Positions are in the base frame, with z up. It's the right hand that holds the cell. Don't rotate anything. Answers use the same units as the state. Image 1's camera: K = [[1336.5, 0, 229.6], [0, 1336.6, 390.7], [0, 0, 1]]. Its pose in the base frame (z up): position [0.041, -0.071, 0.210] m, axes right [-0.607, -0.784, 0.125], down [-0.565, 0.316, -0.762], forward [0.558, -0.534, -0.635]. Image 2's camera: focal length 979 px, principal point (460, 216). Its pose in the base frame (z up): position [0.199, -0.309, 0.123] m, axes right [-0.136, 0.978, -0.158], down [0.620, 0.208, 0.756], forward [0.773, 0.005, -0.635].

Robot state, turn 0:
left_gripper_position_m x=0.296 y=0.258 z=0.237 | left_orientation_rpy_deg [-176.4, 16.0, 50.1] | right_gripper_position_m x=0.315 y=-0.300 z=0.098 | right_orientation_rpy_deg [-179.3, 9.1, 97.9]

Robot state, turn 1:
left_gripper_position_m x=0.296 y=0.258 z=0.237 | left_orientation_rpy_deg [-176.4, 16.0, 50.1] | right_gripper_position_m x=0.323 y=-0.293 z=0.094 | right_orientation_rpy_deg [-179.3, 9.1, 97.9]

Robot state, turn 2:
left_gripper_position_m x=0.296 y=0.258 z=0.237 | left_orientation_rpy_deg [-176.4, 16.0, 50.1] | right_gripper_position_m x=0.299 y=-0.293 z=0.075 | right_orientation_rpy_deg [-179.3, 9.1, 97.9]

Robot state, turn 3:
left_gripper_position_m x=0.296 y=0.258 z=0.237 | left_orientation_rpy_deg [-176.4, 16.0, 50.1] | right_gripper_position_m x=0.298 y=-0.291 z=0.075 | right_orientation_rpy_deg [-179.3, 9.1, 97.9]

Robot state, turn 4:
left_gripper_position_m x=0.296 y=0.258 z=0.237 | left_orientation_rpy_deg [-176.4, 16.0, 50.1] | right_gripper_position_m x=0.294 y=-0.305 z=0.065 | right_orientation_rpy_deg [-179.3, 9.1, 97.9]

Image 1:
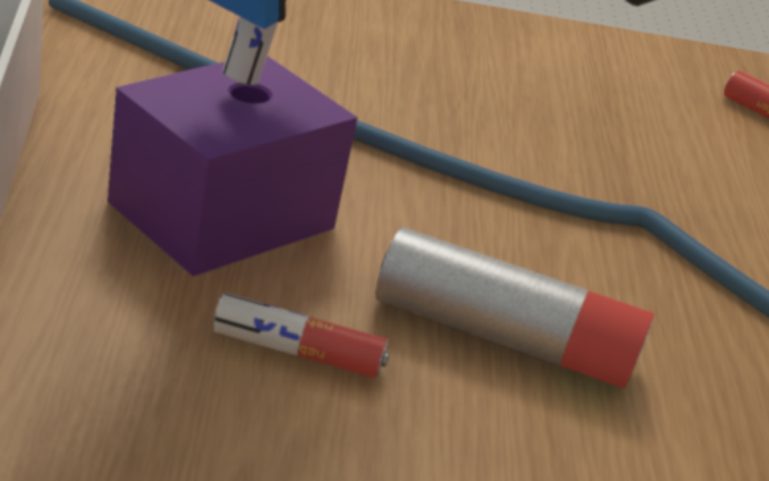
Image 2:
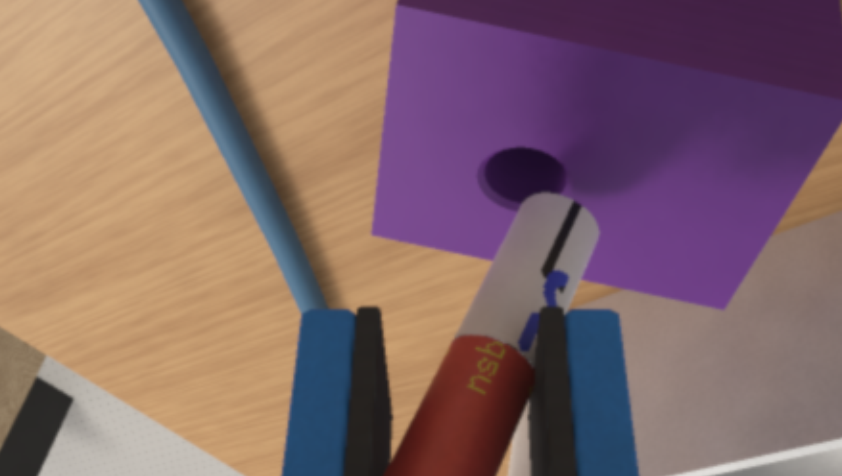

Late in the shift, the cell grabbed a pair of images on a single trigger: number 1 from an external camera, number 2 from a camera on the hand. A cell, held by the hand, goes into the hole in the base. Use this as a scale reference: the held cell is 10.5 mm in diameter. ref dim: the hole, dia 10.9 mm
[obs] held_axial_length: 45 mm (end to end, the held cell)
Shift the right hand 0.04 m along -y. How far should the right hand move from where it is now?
x=0.000 y=-0.040 z=0.000
